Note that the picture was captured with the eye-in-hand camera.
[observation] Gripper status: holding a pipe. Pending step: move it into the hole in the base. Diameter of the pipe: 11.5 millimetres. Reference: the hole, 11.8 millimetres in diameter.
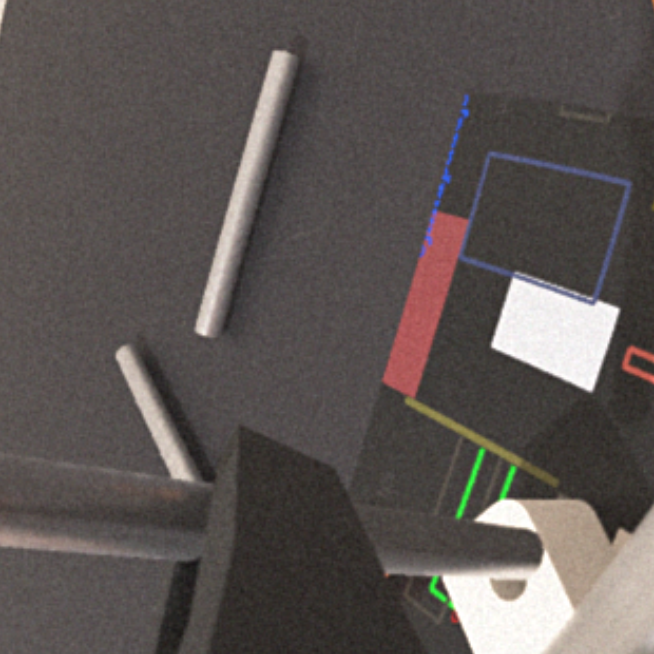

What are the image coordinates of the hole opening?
(508,577)

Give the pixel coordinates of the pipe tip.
(521,553)

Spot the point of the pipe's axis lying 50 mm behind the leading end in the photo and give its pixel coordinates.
(370,539)

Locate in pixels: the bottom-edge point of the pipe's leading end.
(522,579)

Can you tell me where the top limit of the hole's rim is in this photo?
(506,552)

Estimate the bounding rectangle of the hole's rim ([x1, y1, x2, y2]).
[489, 552, 527, 602]

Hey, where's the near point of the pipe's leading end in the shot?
(543,551)

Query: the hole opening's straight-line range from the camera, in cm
20.0 cm

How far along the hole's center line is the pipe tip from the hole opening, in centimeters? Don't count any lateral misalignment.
0.98 cm

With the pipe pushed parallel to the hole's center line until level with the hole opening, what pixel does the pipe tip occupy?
(546,551)

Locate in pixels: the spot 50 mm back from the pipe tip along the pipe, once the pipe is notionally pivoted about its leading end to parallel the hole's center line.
(352,564)

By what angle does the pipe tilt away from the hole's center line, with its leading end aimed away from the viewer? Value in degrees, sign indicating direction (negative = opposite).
5.4

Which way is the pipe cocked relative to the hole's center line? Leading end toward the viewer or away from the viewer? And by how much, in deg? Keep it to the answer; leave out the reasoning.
away, 5.4°

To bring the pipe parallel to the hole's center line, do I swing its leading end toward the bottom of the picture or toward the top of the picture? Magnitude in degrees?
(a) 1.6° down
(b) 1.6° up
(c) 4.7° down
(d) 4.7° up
d

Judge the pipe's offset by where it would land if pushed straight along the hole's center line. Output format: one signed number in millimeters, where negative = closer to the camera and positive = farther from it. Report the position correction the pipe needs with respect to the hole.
11.9

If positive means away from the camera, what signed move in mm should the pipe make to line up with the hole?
+11.9 mm
